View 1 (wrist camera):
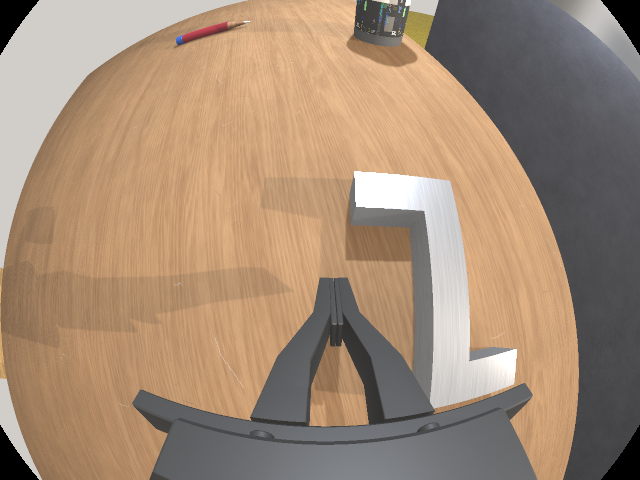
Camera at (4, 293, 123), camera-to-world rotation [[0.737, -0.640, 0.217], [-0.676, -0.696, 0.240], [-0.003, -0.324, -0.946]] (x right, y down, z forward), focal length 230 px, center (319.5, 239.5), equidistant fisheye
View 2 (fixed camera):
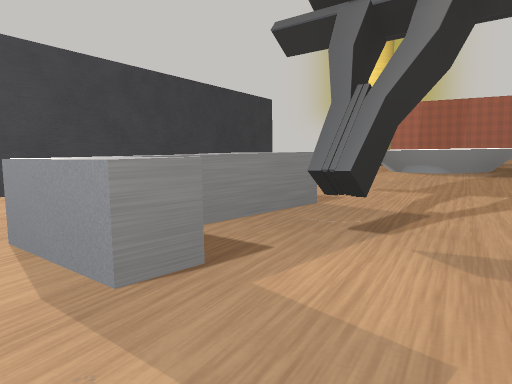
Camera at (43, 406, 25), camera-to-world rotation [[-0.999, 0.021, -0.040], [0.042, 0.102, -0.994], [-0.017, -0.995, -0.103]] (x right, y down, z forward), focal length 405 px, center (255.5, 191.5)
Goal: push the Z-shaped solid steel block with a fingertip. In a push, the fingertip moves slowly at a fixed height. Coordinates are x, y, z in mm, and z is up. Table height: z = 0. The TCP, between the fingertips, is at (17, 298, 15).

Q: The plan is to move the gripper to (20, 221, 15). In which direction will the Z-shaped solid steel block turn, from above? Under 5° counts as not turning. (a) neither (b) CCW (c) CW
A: b

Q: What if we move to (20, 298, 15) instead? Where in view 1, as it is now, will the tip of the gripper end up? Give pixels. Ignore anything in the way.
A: (338, 284)
